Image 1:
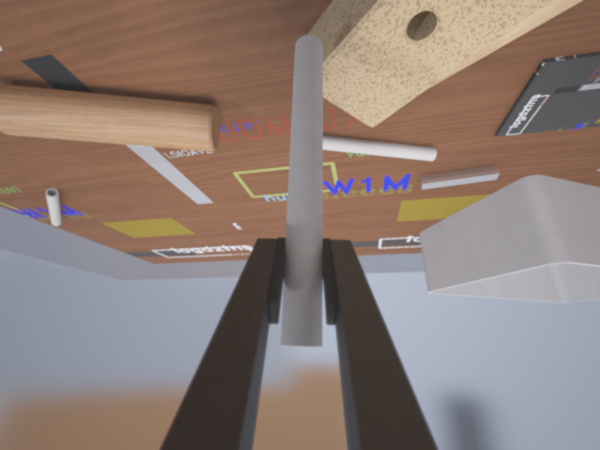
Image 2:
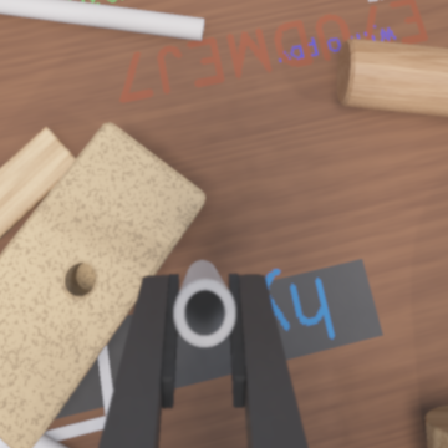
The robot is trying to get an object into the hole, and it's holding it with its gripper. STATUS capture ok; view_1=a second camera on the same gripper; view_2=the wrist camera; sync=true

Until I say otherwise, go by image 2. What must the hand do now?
Shift the object 39.8 mm left and 1.6 mm down in the image. Then push it straight in.
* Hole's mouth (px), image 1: (422, 28)
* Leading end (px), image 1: (308, 48)
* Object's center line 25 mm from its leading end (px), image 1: (307, 105)
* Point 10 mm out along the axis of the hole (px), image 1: (426, 47)
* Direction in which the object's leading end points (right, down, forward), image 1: [0.02, -0.94, 0.35]
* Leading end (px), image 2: (202, 276)
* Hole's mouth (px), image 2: (79, 279)
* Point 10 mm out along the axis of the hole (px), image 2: (72, 283)
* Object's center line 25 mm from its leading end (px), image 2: (202, 282)
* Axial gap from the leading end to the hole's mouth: 9.4 mm
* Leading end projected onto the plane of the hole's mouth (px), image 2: (202, 274)
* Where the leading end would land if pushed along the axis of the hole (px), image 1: (309, 30)

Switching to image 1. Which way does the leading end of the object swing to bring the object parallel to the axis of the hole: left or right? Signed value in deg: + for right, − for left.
-0.9

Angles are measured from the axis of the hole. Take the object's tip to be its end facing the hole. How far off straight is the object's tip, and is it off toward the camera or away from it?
1.7°, toward the camera

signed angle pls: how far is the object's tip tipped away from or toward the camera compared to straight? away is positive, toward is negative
-1.7°
